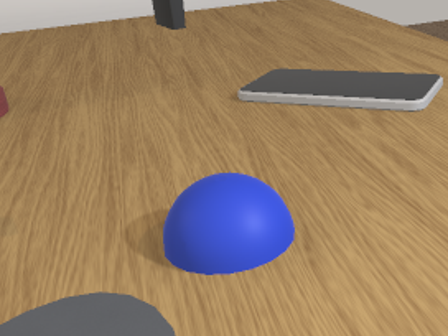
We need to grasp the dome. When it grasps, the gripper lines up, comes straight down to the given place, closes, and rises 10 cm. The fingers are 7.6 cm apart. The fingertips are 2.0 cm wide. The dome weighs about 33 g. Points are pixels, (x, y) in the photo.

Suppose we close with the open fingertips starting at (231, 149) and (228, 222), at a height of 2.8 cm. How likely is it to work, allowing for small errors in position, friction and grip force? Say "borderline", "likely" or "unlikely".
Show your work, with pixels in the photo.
Way in: clear.
The fingers overlap it by 0.2 cm from their tips.
They meet a corner or a slope.
That's too steep for friction to hold.
Answer: unlikely
